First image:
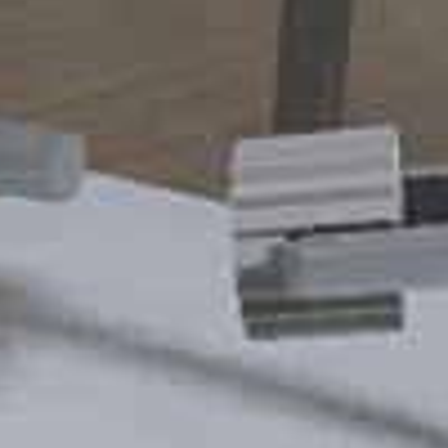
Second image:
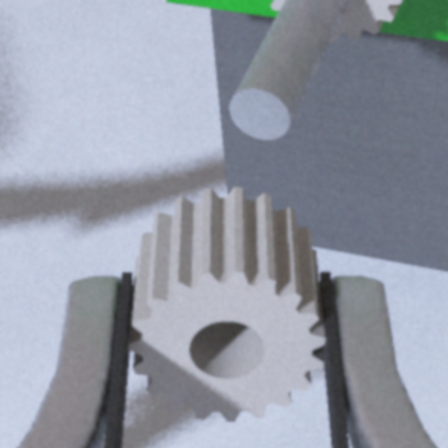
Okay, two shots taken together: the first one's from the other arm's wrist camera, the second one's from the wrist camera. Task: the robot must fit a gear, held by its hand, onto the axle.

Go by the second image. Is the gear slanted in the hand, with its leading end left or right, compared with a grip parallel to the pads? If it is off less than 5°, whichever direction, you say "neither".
neither
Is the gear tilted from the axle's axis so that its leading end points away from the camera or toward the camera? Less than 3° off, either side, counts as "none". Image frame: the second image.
away
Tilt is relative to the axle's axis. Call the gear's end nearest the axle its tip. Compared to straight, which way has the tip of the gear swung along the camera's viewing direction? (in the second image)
Away from the camera
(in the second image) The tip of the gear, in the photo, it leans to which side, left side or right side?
left
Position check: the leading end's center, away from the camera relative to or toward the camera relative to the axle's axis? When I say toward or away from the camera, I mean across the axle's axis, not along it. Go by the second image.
away
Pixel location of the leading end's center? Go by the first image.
(244, 242)
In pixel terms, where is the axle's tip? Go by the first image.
(68, 168)
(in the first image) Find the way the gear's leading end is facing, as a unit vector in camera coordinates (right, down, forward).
[-0.96, 0.04, 0.29]
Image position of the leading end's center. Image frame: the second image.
(226, 262)
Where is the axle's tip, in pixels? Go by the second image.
(259, 114)
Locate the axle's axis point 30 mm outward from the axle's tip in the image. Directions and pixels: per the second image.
(184, 262)
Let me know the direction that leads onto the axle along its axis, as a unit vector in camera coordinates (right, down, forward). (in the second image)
[0.34, -0.68, 0.65]
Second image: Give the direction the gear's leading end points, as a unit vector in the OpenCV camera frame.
[0.01, -0.60, 0.80]
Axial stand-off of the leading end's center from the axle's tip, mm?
22.8 mm
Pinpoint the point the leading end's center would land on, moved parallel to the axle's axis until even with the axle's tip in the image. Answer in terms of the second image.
(279, 152)
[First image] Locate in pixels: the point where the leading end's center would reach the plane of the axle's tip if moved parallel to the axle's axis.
(78, 213)
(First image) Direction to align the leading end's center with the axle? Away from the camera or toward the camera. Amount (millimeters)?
toward, 4.5 mm
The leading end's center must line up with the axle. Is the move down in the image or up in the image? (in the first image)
up
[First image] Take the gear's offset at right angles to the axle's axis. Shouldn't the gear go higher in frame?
Yes
